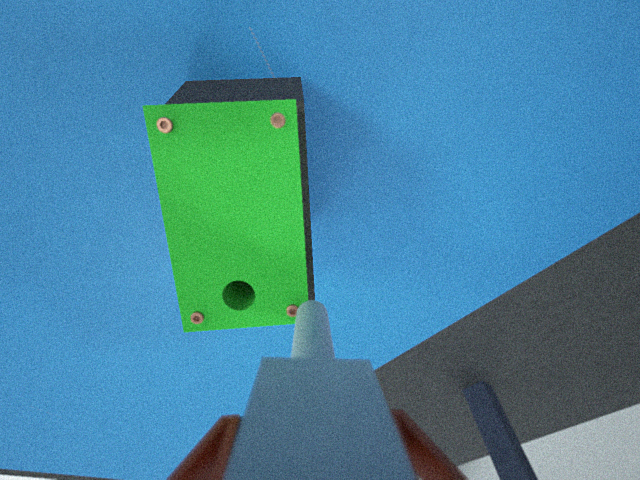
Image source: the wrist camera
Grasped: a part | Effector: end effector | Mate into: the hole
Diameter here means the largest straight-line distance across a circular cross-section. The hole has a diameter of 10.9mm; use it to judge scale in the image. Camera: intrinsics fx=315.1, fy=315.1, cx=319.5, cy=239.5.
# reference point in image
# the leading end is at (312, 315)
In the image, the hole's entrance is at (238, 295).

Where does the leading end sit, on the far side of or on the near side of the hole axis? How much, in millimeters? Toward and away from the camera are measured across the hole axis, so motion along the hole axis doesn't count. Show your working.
Leading end at (312, 315), hole at (238, 295)
Gap along the axis ≈ 2.3 mm
Pushed straight in, it lands at (311, 312)
Its miss has a component of 7.6 px to the far side
Scale that way ≈ 2.7 px/mm
Offset = 7.6 / 2.7 = 2.8 mm
Final answer: 2.8 mm to the far side

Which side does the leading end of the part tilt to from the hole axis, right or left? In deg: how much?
3° right

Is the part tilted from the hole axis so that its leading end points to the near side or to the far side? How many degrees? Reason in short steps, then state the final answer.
If it were straight, the part would be seen about 29° from end-on
It's seen about 20° from end-on
Its tail end leans 29 - 20 = 9° to the near side, so its leading end points to the far side
Final answer: 9° to the far side
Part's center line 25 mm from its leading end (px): (312, 349)
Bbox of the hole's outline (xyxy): [222, 280, 255, 310]
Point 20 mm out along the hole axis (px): (225, 327)
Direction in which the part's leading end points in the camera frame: [-0.03, -0.11, 0.99]
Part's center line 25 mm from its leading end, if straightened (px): (316, 362)
